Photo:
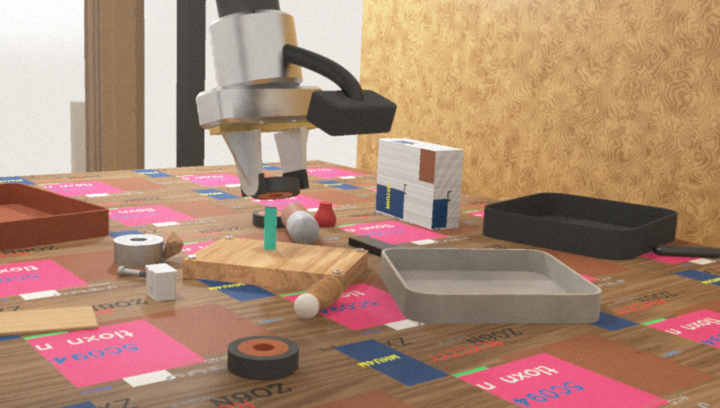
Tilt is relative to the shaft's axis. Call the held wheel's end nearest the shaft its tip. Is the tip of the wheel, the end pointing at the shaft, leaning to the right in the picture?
Yes
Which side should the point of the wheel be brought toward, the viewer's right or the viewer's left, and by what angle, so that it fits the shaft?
The viewer's left, 6°
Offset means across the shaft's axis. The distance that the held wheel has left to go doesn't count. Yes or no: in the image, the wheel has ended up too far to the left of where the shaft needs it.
No
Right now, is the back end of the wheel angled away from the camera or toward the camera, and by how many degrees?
Away from the camera, 20 degrees
